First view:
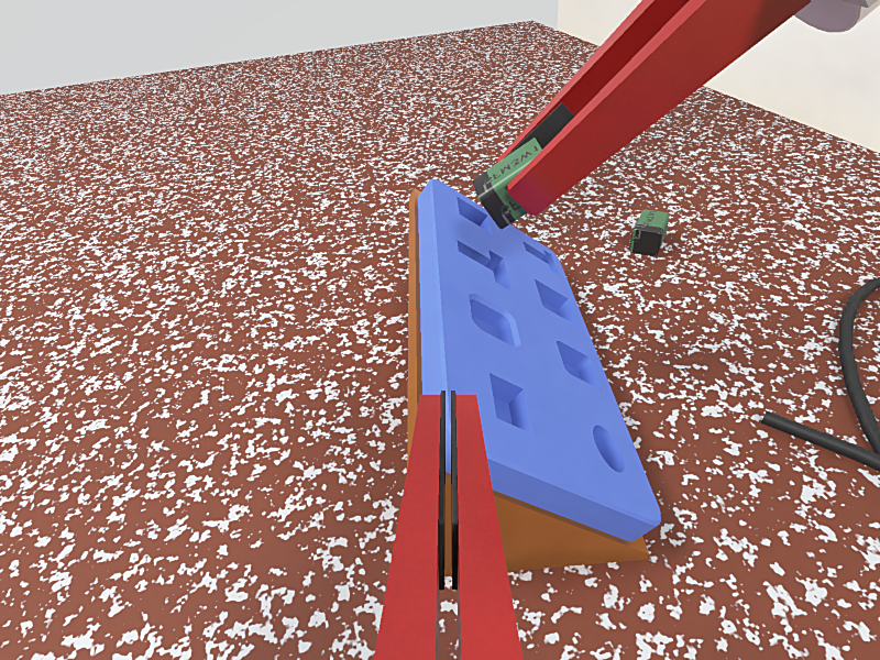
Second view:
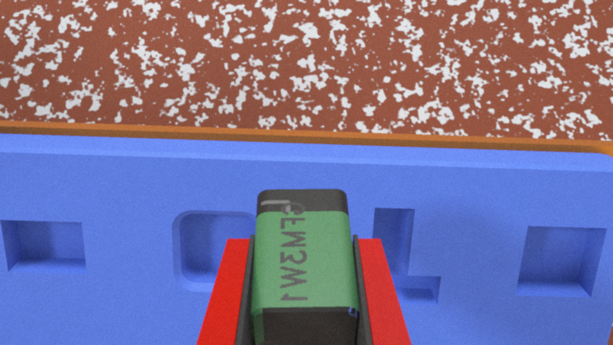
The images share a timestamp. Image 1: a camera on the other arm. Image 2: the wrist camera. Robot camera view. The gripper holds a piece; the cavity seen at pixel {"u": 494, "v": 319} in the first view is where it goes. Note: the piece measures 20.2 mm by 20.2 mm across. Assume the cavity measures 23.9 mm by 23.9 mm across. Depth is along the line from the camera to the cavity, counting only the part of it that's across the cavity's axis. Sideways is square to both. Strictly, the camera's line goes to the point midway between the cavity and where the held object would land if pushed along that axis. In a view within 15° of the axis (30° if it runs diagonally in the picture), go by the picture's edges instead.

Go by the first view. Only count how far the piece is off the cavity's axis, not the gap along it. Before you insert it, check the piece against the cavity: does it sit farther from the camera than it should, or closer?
Farther
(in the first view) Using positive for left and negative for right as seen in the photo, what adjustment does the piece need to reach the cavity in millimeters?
-36 mm
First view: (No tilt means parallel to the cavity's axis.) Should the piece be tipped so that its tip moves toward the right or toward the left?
Its tip should move toward the right.
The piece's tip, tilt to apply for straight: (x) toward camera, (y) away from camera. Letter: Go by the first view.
y
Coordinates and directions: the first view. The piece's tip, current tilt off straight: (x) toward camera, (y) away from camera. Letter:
x
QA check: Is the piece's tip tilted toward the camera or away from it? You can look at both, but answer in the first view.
The tip is tilted 11° toward the camera.
